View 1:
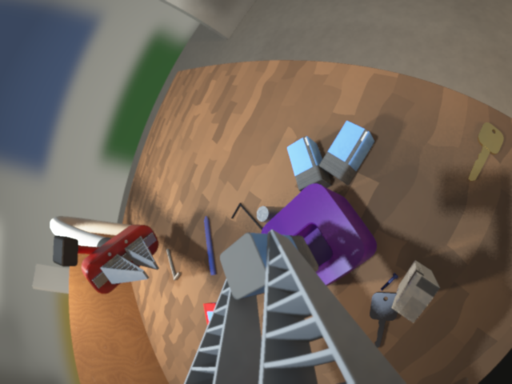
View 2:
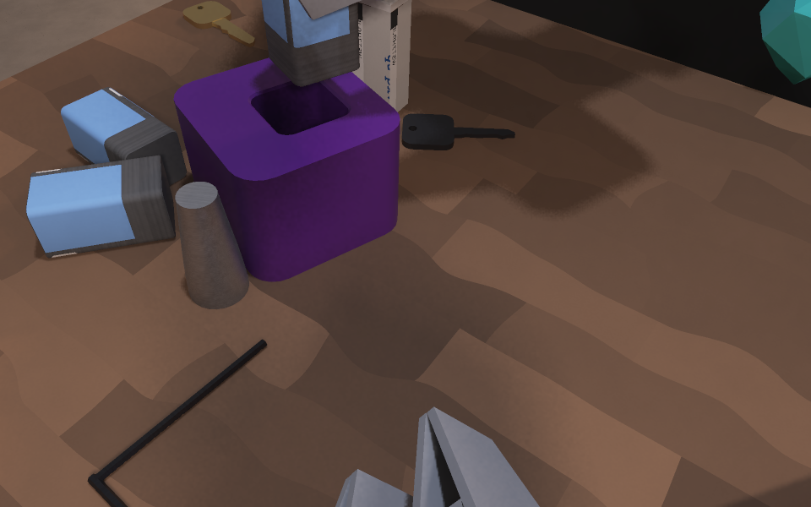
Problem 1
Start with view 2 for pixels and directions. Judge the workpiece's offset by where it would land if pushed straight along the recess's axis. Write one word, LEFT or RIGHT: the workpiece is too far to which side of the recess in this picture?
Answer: RIGHT
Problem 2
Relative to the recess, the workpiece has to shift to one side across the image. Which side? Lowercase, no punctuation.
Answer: left
